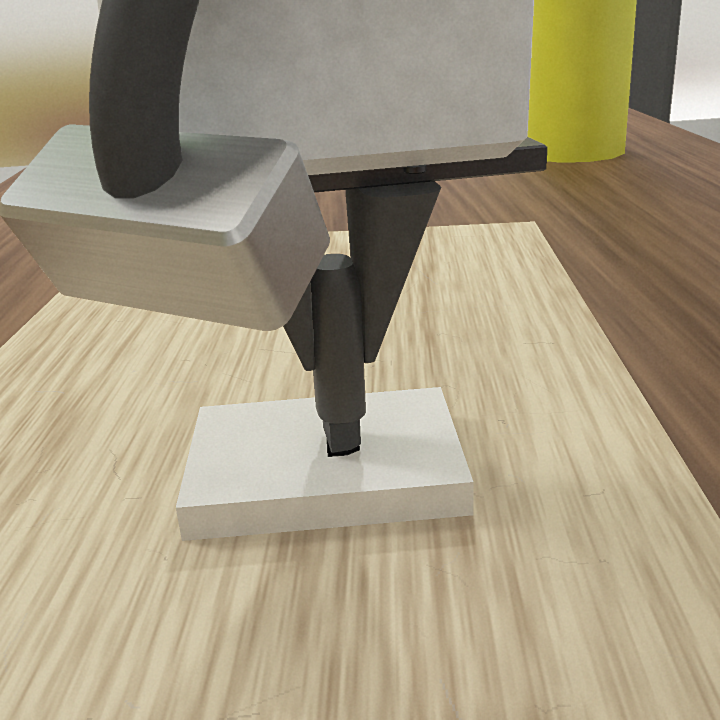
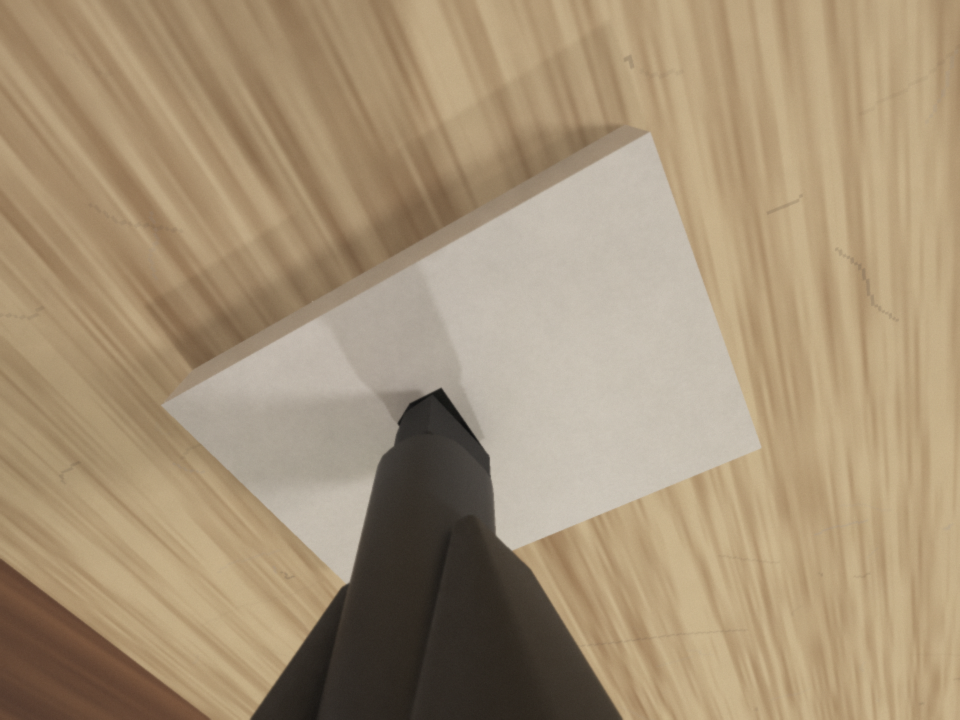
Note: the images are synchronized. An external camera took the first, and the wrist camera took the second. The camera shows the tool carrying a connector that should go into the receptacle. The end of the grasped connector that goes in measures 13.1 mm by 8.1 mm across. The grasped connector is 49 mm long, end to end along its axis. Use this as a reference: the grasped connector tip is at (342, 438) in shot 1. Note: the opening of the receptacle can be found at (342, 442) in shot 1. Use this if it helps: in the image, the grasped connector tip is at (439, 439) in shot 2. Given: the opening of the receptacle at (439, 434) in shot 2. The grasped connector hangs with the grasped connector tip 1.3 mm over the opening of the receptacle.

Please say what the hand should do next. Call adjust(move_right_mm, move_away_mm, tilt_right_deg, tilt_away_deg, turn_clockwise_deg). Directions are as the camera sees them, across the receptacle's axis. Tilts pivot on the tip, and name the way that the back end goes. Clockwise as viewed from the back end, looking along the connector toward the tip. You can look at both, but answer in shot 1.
adjust(0.0, 0.1, -1, 1, 8)
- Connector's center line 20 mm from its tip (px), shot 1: (338, 370)
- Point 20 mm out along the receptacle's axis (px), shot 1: (337, 374)
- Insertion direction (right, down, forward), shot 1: [0.06, 0.90, 0.42]
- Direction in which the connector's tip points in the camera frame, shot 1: [0.04, 0.90, 0.44]
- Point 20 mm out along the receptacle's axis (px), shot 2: (434, 543)
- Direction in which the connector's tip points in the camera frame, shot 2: [-0.02, -0.47, 0.88]
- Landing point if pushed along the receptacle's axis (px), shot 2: (439, 433)
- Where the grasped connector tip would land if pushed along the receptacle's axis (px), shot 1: (342, 442)
